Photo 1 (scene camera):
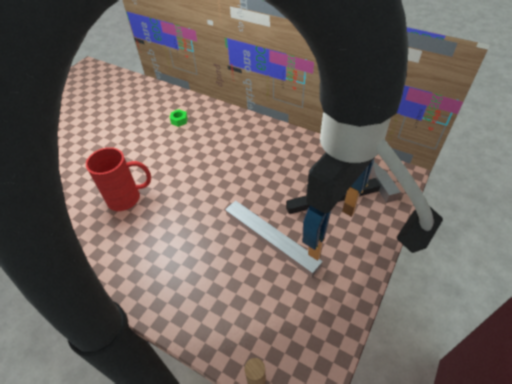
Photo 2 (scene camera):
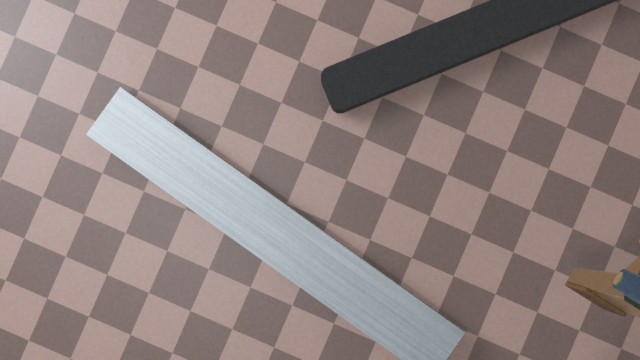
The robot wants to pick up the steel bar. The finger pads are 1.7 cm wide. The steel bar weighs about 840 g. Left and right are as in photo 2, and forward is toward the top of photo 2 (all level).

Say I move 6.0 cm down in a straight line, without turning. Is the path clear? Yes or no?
Yes
